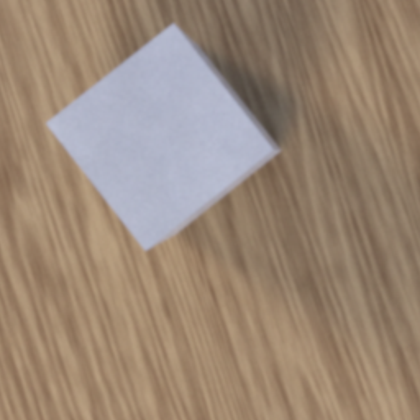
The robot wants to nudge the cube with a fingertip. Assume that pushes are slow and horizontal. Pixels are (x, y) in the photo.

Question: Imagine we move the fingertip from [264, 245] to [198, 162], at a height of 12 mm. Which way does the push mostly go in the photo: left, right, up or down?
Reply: up

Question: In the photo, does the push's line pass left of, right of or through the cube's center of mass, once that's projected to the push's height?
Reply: Through it

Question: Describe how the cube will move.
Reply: It slides along with almost no turn.
